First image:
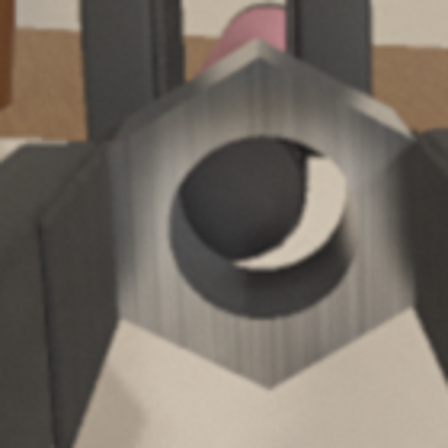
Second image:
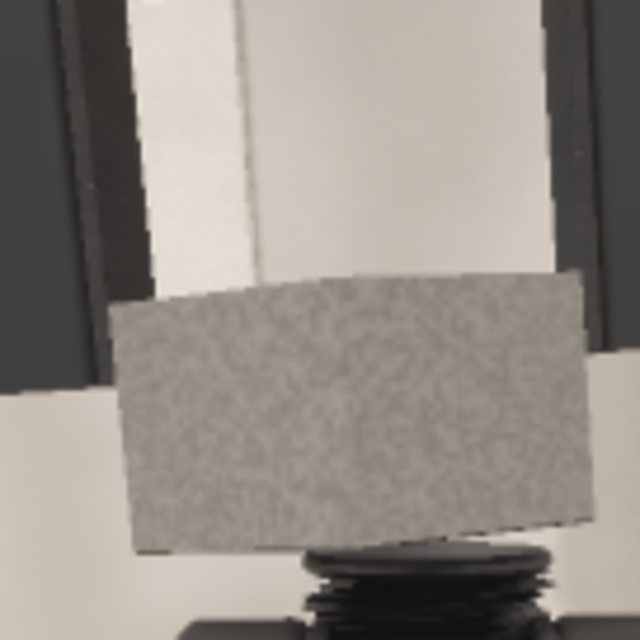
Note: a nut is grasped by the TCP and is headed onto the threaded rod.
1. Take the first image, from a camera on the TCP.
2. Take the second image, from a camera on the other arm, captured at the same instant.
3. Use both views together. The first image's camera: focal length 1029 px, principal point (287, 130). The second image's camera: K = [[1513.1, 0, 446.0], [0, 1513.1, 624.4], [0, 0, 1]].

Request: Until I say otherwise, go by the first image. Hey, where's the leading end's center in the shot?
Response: (262, 188)
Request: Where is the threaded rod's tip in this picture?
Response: (228, 192)
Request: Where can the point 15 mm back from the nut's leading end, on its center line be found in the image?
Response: (263, 217)
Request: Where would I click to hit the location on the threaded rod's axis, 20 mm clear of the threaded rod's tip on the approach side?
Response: (216, 236)
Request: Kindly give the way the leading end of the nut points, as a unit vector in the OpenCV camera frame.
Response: [-0.03, -0.20, 0.98]
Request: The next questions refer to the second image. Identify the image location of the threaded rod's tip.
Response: (427, 549)
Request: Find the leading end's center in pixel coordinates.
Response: (369, 527)
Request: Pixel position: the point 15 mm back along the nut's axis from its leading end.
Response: (356, 359)
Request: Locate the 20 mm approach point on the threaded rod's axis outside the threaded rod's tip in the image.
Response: (424, 326)
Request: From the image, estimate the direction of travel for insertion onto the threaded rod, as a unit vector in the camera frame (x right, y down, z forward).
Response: [0.01, 0.99, 0.12]
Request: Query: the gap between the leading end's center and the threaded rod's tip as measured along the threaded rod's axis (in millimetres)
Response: 2
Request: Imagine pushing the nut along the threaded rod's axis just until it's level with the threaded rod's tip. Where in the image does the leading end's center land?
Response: (370, 551)
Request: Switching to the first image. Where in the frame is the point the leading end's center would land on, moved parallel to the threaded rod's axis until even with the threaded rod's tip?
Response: (263, 184)
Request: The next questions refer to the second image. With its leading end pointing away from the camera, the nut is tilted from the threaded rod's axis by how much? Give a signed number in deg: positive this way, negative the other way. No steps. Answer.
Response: 1
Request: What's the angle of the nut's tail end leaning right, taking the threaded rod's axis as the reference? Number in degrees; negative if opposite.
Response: -3
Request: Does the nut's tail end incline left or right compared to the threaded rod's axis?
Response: left
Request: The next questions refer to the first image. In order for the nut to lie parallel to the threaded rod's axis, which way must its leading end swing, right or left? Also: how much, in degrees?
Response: 3 deg right
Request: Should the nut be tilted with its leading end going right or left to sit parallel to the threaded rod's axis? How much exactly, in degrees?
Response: 3 deg right
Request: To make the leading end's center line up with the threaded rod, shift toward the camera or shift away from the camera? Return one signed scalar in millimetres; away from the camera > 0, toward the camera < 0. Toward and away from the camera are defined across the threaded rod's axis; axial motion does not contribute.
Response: 2
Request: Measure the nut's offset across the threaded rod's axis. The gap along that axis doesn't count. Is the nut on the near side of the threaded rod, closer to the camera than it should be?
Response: Yes
